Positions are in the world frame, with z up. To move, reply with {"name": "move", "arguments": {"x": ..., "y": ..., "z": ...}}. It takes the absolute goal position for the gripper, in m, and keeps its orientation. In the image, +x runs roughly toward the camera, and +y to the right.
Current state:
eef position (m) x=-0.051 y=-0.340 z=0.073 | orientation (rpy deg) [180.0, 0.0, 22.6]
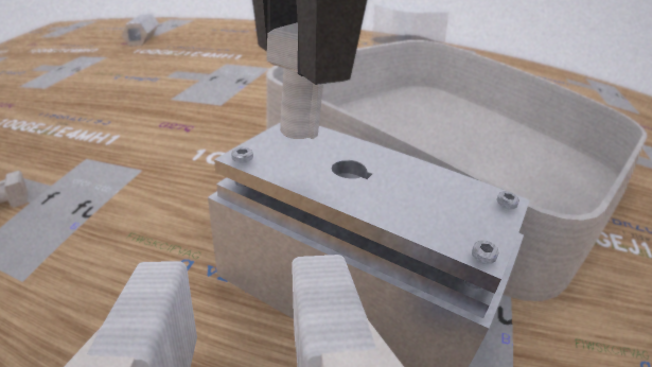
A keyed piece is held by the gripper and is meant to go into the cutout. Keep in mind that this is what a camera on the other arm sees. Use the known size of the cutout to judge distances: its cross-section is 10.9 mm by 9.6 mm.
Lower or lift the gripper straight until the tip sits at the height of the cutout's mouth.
{"name": "move", "arguments": {"x": -0.051, "y": -0.340, "z": 0.062}}
